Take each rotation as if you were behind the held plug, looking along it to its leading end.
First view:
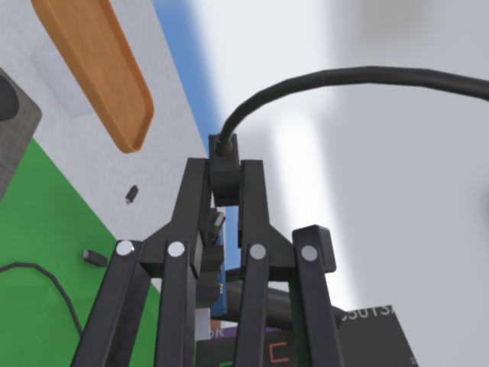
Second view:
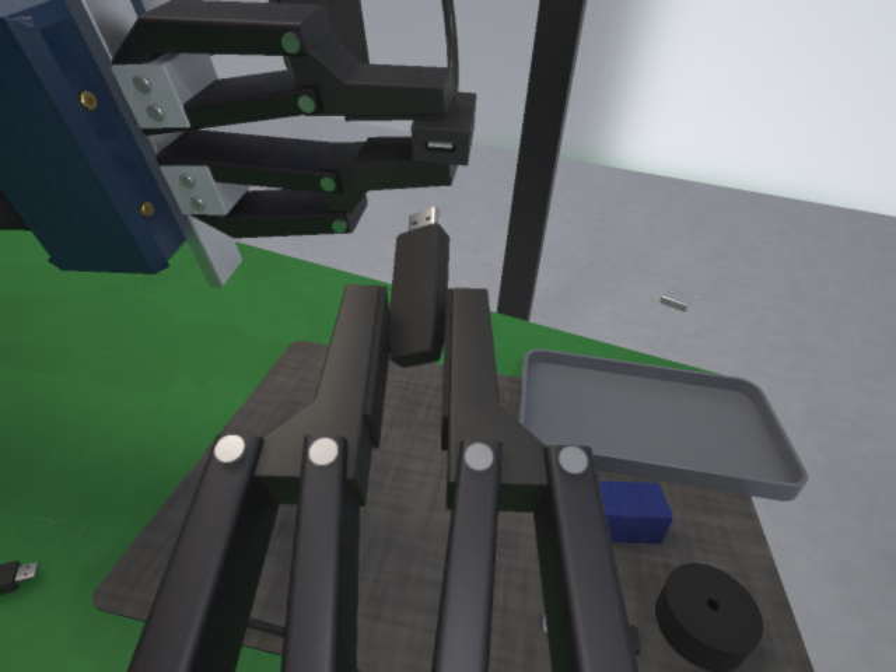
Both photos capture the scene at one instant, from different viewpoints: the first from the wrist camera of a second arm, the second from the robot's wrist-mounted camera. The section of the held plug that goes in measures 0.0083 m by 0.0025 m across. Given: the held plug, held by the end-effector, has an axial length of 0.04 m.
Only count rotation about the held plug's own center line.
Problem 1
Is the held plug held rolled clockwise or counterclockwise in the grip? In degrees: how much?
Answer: counterclockwise, 28°
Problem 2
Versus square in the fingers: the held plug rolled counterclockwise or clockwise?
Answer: counterclockwise
